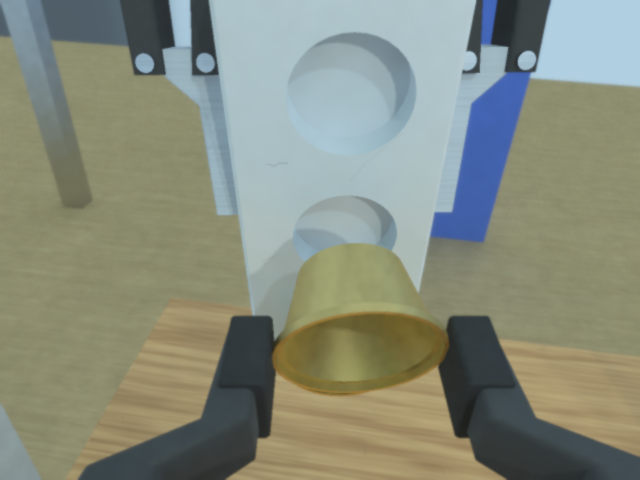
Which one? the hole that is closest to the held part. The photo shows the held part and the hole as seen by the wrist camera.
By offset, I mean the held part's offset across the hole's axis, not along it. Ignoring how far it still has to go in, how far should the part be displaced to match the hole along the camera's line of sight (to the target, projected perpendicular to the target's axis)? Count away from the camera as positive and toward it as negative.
+3.7 mm
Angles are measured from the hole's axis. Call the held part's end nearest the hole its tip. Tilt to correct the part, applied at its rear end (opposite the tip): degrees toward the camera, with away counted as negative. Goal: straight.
9°
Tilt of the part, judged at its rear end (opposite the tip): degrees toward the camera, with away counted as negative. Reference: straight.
-9°
